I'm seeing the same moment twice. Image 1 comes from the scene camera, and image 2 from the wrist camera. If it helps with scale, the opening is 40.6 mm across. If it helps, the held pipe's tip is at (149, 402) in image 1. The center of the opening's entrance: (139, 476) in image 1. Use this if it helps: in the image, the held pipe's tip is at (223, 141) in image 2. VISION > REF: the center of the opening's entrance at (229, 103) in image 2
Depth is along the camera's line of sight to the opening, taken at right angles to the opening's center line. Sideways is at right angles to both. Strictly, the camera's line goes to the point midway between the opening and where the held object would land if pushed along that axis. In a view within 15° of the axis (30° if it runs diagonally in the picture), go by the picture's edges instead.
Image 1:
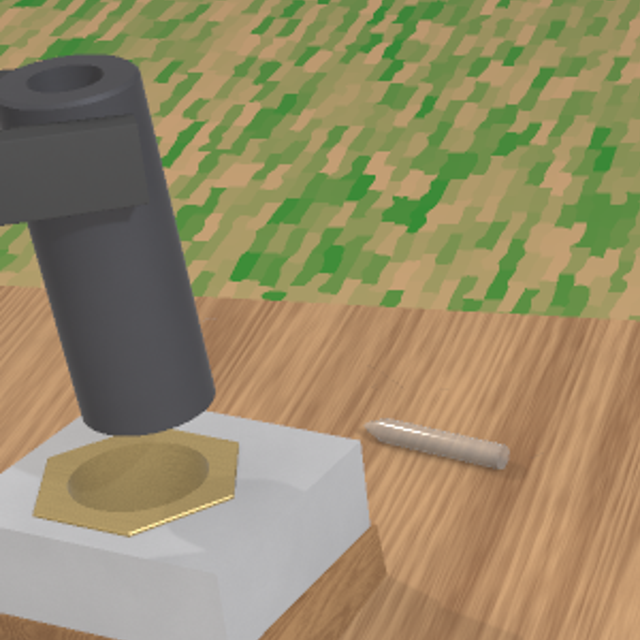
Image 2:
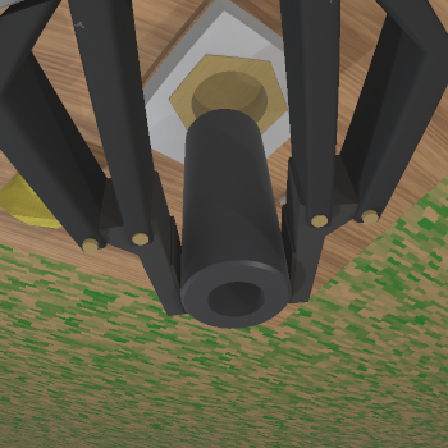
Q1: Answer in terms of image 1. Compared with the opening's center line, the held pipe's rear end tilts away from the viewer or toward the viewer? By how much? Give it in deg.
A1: toward, 1°
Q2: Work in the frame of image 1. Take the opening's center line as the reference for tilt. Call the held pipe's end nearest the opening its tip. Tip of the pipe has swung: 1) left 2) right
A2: 2
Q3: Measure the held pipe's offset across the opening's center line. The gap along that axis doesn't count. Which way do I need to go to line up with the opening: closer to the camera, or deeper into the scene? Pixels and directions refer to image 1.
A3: Deeper into the scene.
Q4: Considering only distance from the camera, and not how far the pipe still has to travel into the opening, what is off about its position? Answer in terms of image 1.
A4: It is too close to the camera
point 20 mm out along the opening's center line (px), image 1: (128, 418)
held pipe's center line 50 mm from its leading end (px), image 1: (109, 249)
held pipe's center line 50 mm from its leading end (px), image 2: (228, 203)
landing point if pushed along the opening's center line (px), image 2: (220, 113)
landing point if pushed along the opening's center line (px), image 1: (163, 480)
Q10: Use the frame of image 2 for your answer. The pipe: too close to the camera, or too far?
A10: Too far
